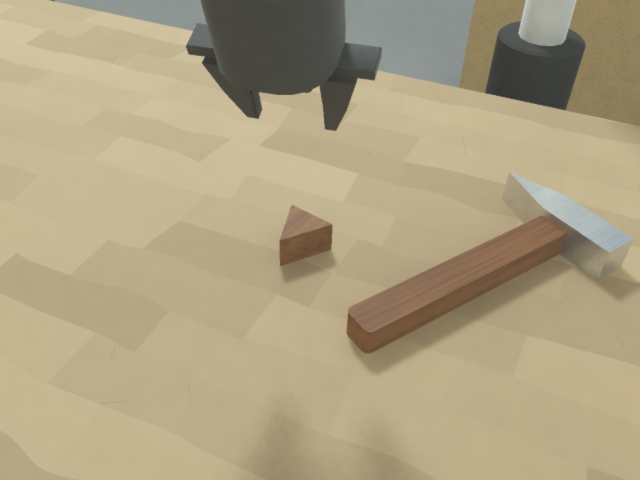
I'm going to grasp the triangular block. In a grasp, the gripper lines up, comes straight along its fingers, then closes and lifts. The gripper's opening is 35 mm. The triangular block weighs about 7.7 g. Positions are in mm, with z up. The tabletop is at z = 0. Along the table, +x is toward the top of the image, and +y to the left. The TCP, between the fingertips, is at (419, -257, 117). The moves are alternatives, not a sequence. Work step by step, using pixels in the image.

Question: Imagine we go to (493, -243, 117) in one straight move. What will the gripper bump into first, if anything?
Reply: Path of the gripper's tip: (293, 119) to (274, 57)
Height above the table: 117 mm to 117 mm
Nothing is in the way.
Answer: Nothing

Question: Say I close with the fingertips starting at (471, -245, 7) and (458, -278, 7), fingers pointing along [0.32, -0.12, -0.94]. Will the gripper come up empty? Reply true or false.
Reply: Open fingertips: (279, 222) and (326, 235)
Their height above the table: 7 mm
Way in: a finger hits the triangular block at (324, 226).
Answer: true
